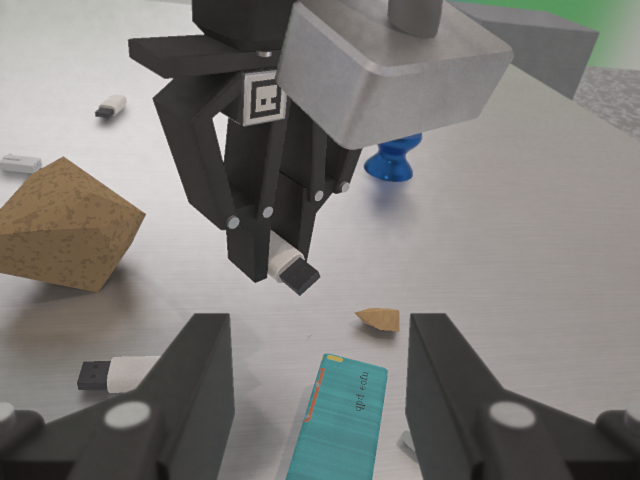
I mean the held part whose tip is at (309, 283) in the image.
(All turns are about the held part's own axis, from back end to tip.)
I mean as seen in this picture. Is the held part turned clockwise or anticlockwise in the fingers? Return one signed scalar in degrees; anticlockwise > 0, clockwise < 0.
27
